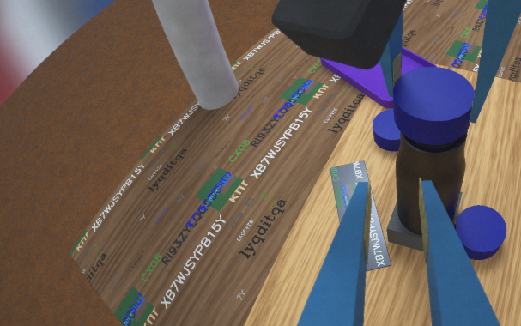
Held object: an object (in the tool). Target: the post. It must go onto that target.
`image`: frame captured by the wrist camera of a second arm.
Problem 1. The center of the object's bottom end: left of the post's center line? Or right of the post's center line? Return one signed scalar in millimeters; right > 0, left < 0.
-1.9
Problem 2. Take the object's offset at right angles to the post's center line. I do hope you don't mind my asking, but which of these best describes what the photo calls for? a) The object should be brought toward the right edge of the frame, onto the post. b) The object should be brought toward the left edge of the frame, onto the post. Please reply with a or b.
a
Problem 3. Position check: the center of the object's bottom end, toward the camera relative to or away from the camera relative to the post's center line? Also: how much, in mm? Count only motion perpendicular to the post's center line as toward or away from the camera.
0.7 mm away
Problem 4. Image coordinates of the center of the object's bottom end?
[432, 115]
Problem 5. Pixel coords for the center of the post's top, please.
[434, 127]
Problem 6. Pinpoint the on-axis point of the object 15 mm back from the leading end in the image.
[433, 100]
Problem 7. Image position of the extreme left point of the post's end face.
[401, 124]
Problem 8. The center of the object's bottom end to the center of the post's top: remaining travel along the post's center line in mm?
11.5 mm
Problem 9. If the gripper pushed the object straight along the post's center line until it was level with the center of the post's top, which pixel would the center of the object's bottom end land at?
[431, 126]
